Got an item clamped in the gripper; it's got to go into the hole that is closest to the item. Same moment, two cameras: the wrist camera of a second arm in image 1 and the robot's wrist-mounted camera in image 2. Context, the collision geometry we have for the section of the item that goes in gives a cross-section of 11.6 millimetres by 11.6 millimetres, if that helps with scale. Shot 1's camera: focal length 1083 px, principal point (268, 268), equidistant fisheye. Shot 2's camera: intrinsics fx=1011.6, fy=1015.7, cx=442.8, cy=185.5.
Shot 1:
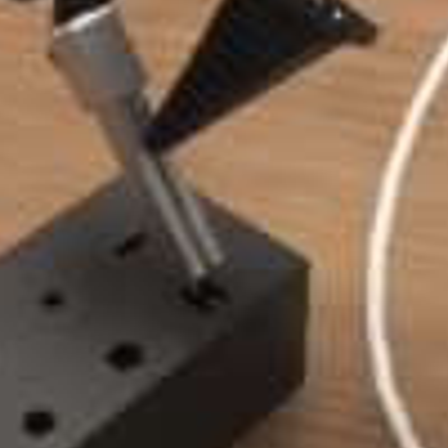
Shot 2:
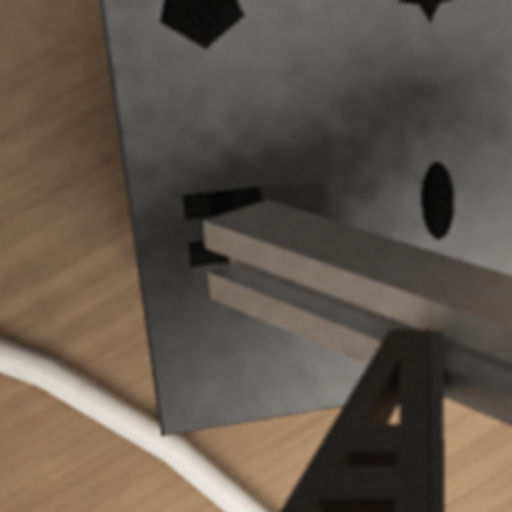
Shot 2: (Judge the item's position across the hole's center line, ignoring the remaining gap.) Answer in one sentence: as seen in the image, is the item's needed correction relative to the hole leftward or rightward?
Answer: Its needed correction is leftward.
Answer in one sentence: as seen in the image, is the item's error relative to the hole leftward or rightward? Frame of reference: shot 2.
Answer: Its error is rightward.
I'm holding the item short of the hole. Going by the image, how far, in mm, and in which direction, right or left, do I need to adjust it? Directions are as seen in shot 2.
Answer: 2 mm, left
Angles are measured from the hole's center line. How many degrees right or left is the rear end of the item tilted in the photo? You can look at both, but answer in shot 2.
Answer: 34° right.
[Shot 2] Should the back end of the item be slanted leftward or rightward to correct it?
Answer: It should be slanted leftward.
